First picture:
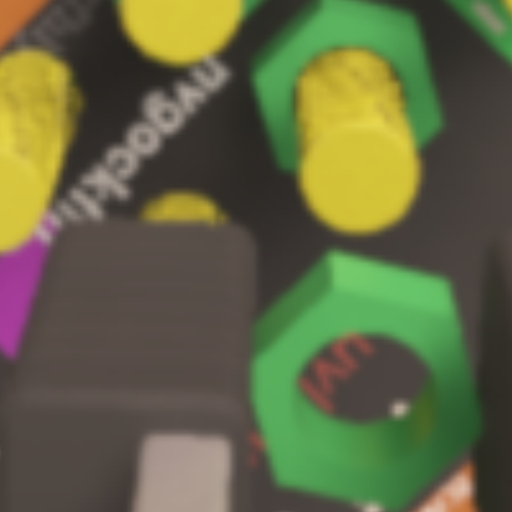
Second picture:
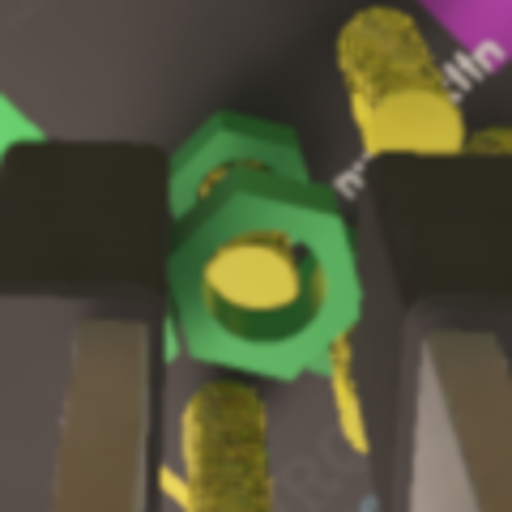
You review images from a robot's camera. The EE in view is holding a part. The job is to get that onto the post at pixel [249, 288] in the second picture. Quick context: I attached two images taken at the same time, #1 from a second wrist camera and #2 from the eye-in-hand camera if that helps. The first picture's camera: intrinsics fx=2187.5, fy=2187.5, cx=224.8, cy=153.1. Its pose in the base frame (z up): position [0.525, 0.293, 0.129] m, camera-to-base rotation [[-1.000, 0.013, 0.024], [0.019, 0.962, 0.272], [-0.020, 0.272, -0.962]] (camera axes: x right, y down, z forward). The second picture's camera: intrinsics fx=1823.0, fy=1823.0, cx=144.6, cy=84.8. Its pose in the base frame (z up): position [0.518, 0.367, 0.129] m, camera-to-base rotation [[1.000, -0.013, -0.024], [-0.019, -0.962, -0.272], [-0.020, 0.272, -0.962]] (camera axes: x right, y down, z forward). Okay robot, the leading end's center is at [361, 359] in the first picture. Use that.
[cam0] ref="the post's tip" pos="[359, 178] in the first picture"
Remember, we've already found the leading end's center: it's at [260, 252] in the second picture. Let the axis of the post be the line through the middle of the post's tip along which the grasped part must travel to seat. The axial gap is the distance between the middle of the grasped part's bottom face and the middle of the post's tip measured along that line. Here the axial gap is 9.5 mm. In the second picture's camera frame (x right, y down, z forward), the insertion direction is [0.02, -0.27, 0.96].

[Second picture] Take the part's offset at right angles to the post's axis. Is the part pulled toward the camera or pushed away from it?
pulled
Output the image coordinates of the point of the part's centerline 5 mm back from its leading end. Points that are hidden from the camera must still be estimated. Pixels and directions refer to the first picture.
[365, 400]
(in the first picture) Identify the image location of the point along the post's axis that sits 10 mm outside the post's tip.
[367, 240]
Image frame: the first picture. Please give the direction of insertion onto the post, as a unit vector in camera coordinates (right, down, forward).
[0.02, -0.27, 0.96]
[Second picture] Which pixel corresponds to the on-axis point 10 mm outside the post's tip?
[256, 355]
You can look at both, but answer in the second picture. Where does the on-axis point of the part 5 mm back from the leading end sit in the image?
[264, 286]
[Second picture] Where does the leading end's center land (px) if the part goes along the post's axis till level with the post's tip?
[254, 196]
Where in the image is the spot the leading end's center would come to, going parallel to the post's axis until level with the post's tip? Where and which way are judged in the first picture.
[353, 291]
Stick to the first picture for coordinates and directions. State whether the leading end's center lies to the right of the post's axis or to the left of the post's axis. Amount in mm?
1.0 mm left
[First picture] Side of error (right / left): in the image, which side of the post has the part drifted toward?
Left
